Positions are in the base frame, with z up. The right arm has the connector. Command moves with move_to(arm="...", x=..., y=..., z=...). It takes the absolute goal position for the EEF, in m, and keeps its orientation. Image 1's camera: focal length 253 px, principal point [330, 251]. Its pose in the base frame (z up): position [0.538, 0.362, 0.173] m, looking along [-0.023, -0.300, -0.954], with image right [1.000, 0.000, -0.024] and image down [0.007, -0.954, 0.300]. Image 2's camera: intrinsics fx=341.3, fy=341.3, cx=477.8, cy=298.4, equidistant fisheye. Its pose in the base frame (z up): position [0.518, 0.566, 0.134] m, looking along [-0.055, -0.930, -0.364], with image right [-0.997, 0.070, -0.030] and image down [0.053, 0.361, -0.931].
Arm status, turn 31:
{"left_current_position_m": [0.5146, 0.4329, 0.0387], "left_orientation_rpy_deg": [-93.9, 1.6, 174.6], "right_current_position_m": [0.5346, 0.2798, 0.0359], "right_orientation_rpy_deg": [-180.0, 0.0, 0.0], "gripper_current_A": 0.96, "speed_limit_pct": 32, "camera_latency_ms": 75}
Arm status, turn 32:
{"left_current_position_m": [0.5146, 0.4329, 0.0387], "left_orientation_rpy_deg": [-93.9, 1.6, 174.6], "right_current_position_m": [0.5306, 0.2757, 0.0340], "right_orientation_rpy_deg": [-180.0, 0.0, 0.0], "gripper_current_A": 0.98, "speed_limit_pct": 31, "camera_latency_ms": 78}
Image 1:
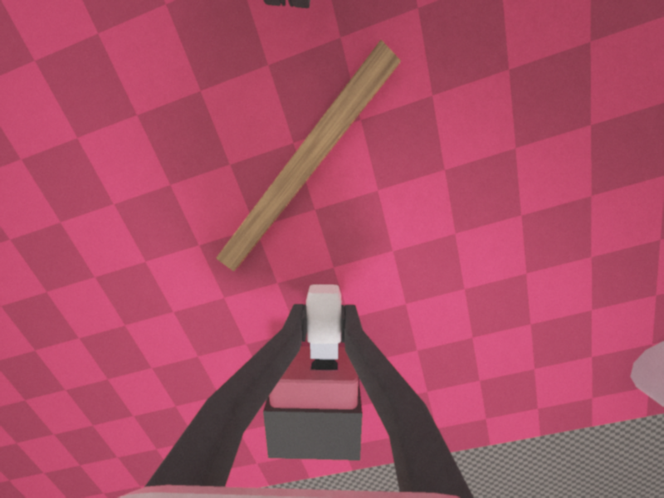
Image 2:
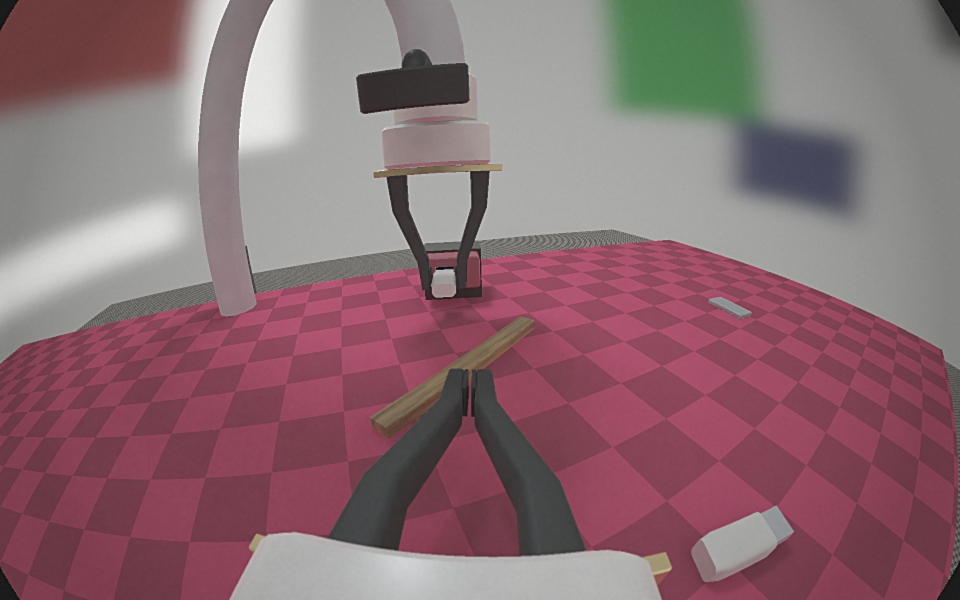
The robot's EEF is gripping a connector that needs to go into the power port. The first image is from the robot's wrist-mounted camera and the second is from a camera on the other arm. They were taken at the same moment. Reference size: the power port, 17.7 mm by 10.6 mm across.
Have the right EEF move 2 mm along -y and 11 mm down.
move_to(arm="right", x=0.5306, y=0.2737, z=0.0230)

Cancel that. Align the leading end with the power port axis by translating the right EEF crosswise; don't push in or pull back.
move_to(arm="right", x=0.5306, y=0.2757, z=0.0341)

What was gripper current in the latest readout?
0.98 A

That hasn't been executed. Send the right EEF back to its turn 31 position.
move_to(arm="right", x=0.5346, y=0.2798, z=0.0359)
